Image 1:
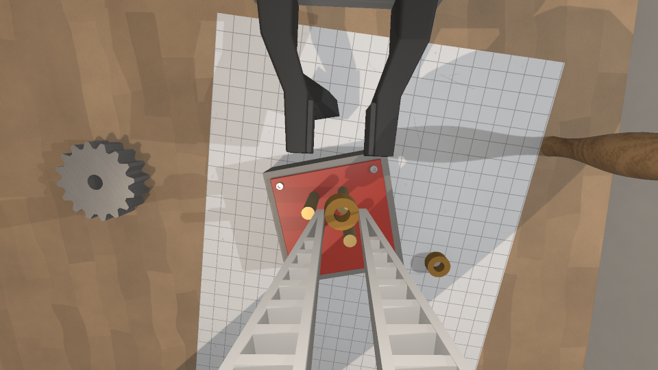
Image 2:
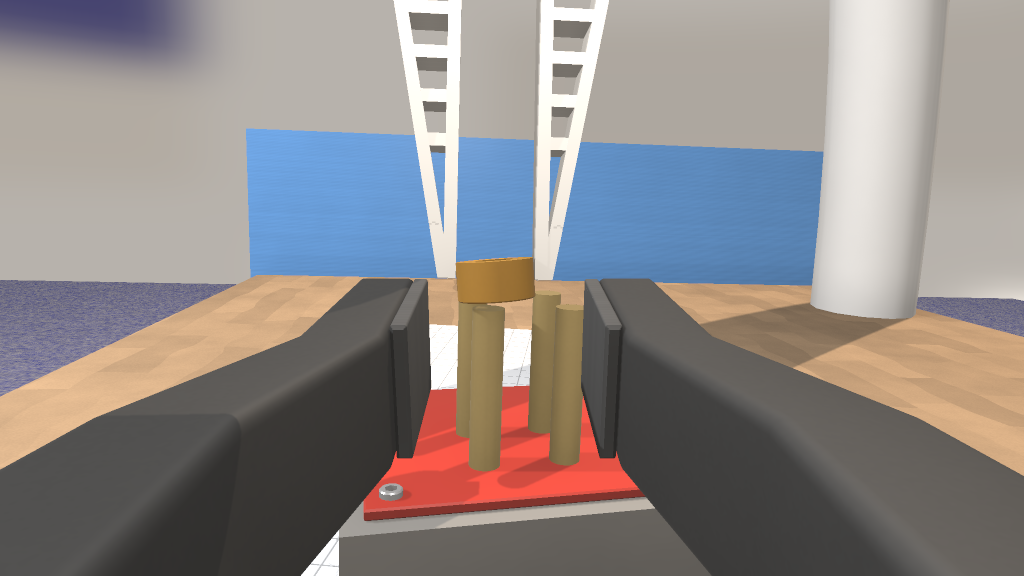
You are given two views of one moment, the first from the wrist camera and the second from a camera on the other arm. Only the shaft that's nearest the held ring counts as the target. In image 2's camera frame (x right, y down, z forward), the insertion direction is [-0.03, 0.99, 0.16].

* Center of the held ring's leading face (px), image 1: (340, 208)
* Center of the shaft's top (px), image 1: (343, 207)
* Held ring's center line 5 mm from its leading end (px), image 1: (341, 211)
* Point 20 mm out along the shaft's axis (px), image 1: (344, 219)
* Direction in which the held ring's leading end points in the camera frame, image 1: [-0.06, -0.28, 0.96]
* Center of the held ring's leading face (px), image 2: (496, 299)
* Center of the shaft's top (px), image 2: (488, 308)
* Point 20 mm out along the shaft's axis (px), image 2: (491, 216)
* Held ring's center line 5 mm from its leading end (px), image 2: (495, 276)
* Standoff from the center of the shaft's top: 2 mm
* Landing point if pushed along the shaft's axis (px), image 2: (496, 308)
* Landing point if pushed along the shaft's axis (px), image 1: (340, 207)
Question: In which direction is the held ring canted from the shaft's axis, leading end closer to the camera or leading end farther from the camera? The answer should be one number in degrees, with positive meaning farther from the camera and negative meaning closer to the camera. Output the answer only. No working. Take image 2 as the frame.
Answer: -4
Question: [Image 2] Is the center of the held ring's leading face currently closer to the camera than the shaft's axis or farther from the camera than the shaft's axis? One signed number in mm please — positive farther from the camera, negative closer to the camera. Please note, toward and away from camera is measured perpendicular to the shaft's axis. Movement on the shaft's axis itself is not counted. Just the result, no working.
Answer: 0
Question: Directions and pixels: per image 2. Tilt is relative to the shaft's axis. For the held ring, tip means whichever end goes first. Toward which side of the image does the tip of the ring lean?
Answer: Right
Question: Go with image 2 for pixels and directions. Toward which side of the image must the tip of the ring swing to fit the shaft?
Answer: Left
